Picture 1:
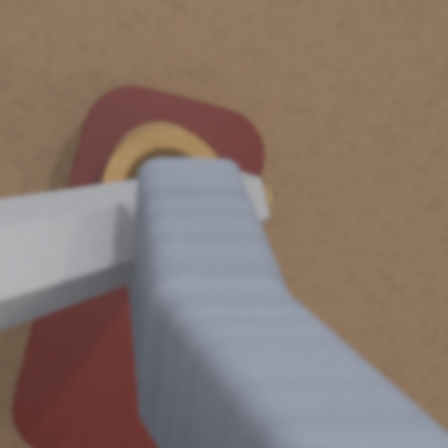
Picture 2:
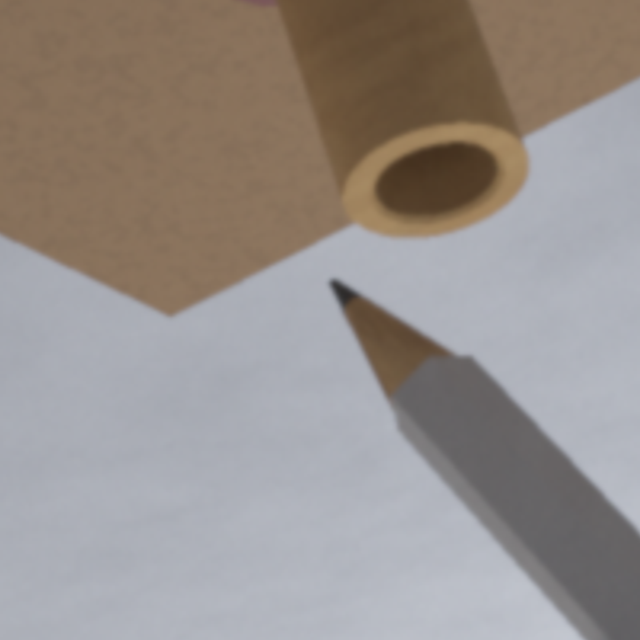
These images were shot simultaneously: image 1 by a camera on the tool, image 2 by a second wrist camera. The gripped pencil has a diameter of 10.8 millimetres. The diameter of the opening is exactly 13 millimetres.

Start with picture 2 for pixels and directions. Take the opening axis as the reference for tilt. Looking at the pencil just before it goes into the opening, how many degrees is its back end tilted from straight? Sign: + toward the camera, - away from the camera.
+13°

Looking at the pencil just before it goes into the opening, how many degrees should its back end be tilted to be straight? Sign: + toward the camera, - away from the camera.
-13°

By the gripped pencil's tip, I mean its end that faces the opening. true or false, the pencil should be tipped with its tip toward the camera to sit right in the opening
true

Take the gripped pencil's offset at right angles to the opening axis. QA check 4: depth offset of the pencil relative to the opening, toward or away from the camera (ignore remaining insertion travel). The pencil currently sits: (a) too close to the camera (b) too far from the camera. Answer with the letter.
b

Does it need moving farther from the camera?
No.

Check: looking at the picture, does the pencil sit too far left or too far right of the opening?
Too far left

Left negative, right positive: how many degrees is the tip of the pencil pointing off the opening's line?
-19°

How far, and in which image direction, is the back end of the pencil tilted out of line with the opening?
19° to the right

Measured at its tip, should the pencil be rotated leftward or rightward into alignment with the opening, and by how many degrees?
Rightward, 19°
